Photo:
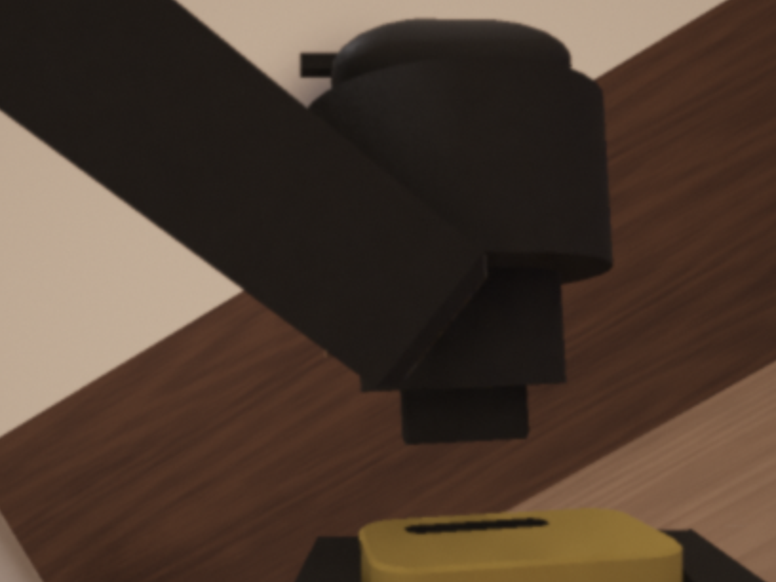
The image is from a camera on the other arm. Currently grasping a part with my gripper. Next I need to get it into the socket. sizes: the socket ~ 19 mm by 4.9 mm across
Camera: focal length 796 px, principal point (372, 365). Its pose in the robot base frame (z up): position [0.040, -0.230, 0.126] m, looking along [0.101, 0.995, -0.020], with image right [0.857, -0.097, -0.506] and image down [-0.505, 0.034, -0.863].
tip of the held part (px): (466, 441)
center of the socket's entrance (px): (477, 525)
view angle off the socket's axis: 76 deg
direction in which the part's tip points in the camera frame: [0.04, 1.00, -0.04]
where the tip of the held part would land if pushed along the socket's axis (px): (468, 526)
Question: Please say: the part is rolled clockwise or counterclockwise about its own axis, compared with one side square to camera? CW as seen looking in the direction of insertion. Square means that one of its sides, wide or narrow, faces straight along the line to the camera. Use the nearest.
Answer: counterclockwise
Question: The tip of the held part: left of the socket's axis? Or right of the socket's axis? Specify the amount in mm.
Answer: left, 1.1 mm
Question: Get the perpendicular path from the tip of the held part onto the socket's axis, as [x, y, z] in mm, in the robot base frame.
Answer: [1.0, 0.0, -0.5]
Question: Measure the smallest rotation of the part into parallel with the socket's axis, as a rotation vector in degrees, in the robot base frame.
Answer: [5, 0, -2]
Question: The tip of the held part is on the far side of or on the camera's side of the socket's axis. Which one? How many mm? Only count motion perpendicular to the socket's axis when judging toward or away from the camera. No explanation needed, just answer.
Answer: camera's side, 0.2 mm
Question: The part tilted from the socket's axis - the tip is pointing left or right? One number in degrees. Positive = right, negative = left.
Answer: 1
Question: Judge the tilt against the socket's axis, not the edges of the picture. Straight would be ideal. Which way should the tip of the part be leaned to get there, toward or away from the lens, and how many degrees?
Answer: Away from the lens, 5°
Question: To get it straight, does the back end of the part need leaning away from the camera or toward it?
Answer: Toward the camera
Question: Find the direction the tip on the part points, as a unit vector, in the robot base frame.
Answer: [-0.47, -0.01, -0.88]
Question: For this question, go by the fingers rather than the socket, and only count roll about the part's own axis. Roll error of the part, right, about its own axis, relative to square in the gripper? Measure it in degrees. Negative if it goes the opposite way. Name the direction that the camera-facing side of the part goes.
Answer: 17
